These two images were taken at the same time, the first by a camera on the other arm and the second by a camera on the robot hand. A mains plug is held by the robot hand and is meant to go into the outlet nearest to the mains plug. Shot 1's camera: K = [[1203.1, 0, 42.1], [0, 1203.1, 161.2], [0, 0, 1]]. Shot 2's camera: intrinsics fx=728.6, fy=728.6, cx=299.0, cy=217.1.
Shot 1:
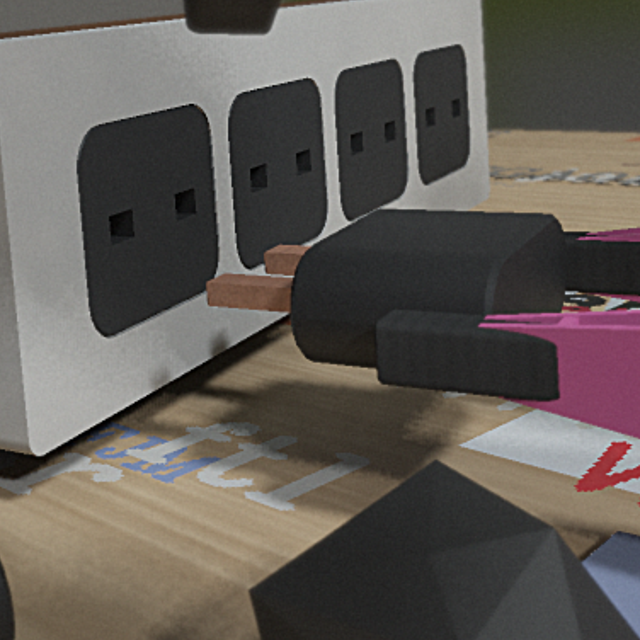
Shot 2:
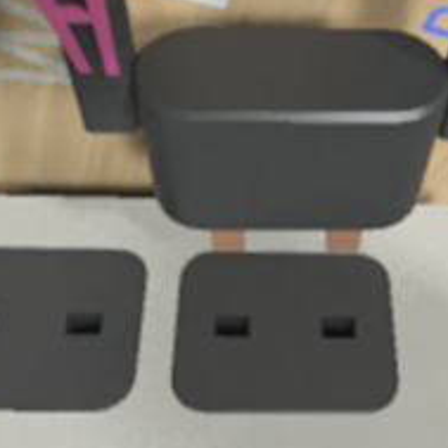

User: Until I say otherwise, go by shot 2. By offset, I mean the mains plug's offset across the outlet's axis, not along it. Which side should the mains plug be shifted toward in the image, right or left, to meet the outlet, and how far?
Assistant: Right, 1 mm

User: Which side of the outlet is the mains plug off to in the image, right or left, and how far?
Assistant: Left, 1 mm

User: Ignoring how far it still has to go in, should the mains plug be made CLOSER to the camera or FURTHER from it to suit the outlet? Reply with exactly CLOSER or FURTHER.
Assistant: CLOSER

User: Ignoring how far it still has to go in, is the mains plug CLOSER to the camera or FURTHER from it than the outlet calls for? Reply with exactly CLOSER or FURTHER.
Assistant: FURTHER

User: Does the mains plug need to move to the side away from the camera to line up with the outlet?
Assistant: No
